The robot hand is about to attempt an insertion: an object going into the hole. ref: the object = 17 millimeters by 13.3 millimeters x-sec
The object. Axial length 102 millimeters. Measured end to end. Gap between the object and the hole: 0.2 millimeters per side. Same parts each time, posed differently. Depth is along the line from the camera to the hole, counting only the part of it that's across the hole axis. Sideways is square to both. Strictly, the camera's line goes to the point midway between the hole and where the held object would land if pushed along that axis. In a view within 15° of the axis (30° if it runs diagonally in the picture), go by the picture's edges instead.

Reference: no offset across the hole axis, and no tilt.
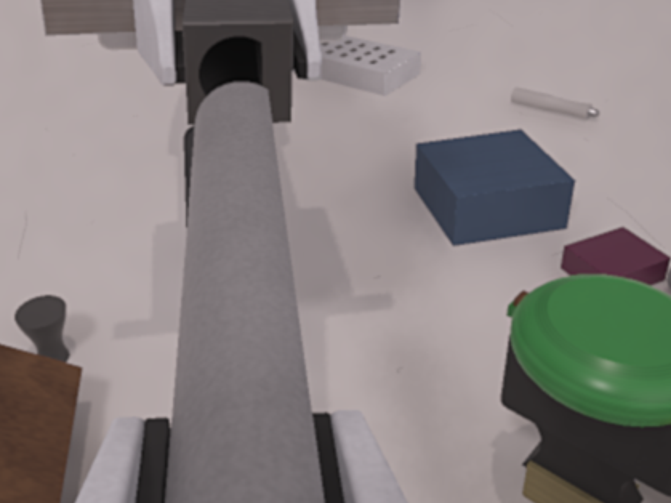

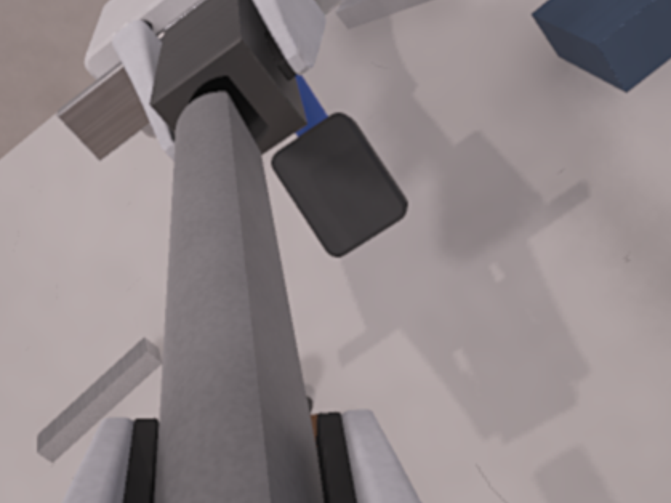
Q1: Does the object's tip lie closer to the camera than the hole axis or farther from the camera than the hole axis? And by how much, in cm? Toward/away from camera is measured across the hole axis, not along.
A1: 0.22 cm closer
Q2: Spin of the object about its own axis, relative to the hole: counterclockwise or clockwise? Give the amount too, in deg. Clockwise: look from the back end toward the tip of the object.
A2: 9 deg clockwise
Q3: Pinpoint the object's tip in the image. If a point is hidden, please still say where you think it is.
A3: [221, 133]
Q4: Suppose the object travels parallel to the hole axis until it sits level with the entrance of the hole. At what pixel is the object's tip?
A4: [220, 105]

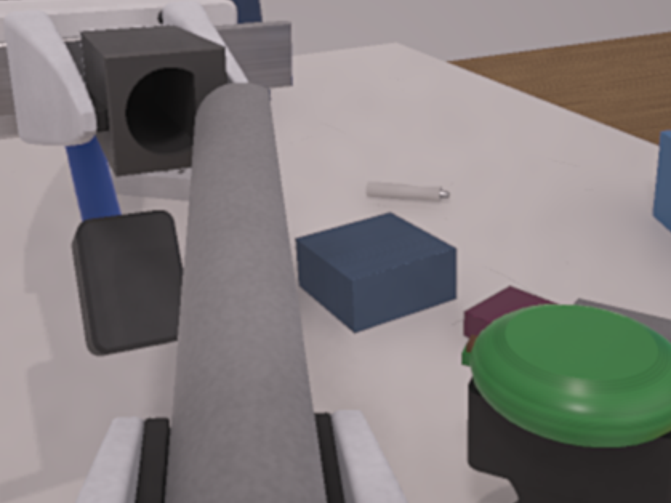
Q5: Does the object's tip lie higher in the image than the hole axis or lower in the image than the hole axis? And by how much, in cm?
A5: 0.12 cm lower
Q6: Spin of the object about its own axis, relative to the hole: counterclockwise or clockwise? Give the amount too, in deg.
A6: 2 deg clockwise
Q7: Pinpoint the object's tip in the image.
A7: [241, 123]
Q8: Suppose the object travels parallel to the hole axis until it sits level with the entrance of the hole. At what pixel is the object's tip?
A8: [229, 115]

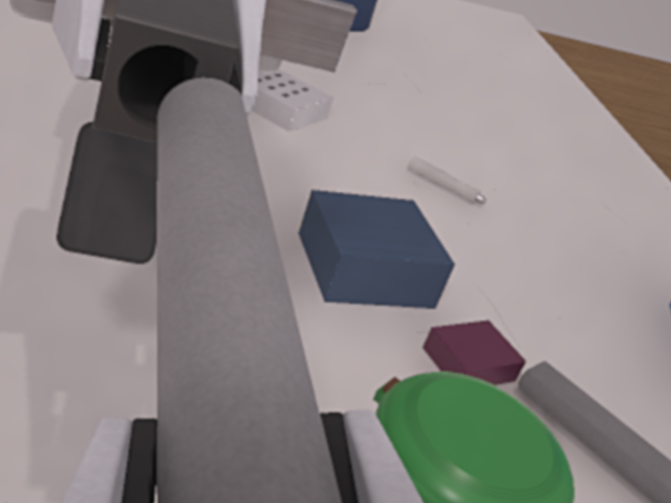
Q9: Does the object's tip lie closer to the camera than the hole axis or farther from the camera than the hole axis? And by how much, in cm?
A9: 0.29 cm farther
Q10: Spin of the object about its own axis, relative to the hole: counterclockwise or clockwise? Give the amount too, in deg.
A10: 4 deg clockwise
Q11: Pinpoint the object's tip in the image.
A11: [204, 119]
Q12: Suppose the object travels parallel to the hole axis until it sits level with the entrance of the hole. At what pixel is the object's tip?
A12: [203, 105]

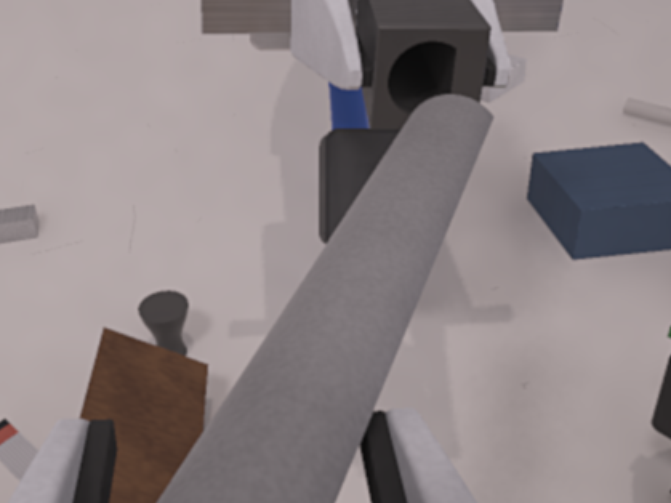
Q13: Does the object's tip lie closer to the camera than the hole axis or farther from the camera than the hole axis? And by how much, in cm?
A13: 0.00 cm
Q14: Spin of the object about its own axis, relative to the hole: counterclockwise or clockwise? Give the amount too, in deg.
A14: 15 deg clockwise
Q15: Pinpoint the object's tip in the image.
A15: [453, 138]
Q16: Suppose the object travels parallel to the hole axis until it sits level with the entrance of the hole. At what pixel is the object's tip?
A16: [428, 80]

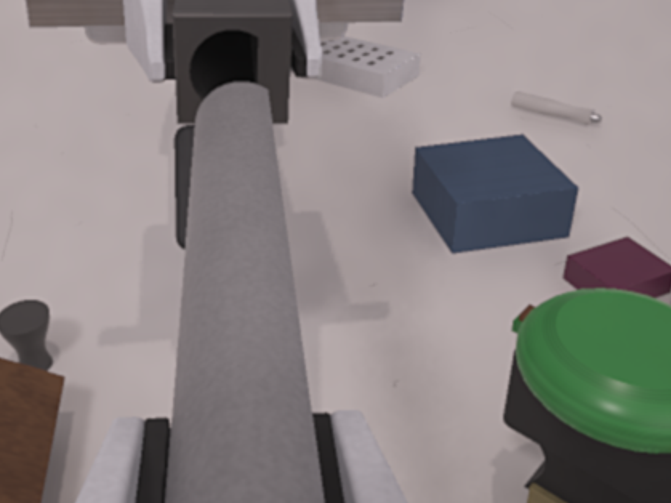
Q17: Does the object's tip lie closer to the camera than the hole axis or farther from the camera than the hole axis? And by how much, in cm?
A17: 0.47 cm farther
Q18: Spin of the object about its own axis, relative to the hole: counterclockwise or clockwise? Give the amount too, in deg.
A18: 1 deg counterclockwise
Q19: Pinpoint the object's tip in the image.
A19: [241, 123]
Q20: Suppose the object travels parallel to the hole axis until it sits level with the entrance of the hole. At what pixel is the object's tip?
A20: [239, 93]

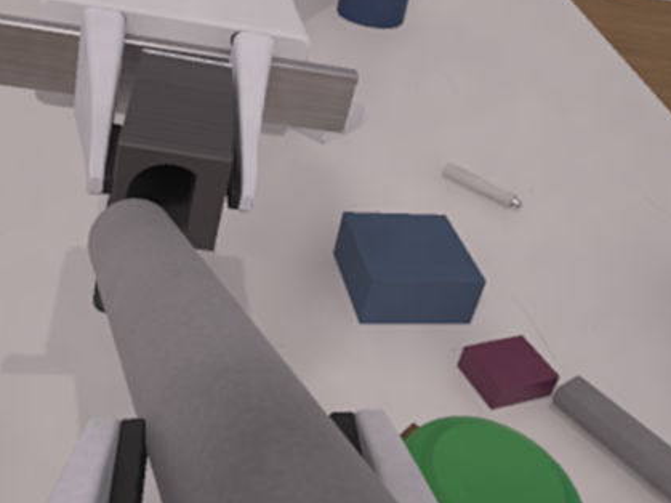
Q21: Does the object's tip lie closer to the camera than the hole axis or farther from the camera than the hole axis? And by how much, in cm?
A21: 0.18 cm farther
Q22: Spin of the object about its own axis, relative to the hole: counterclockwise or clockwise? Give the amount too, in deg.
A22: 1 deg clockwise
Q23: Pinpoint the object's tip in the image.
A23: [132, 241]
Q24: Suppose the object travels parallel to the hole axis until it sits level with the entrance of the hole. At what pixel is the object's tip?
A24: [139, 203]

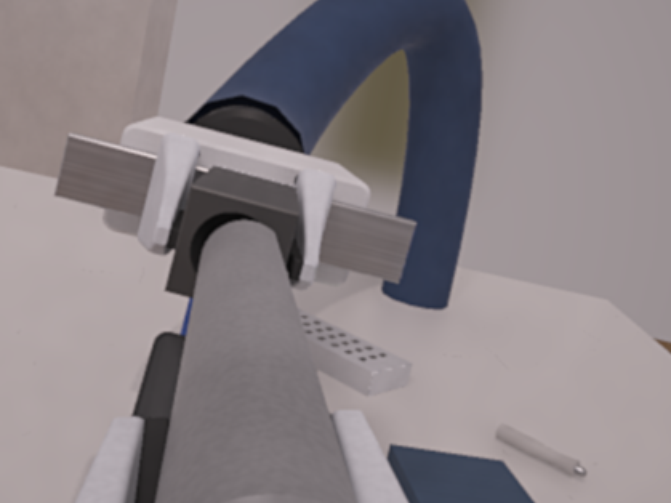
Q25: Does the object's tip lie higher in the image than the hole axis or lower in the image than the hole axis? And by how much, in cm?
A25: 0.03 cm lower
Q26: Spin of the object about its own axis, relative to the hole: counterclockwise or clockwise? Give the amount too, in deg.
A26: 4 deg counterclockwise
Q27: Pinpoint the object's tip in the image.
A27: [244, 262]
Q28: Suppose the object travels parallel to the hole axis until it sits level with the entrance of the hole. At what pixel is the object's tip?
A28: [246, 254]
